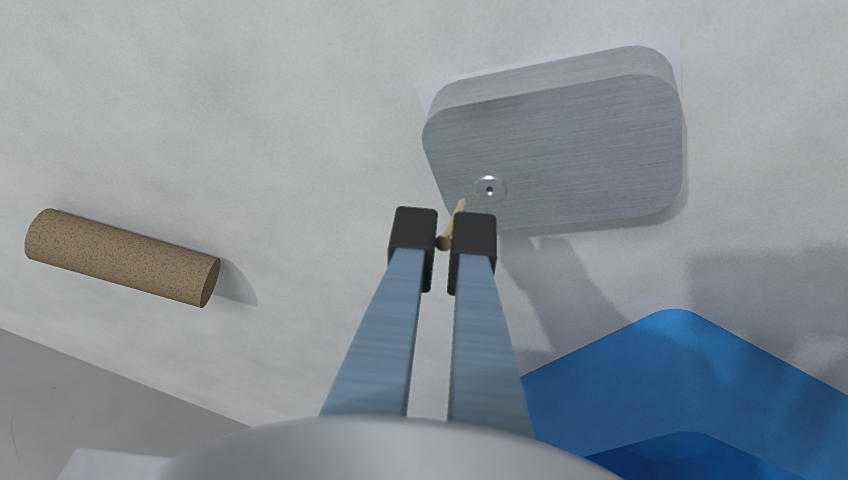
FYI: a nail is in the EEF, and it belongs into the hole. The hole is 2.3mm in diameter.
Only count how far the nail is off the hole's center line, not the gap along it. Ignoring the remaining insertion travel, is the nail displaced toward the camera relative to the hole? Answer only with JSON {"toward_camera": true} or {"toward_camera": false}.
{"toward_camera": true}
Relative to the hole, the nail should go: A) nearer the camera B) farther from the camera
B
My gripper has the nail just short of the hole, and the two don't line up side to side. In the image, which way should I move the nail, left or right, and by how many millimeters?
Right, 7.0 mm
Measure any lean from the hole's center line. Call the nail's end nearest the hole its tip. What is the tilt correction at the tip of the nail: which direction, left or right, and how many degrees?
Left, 5°
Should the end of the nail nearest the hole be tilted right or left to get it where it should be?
left
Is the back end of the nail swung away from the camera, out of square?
No
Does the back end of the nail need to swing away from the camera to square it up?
Yes
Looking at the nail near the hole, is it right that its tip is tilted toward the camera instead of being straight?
No
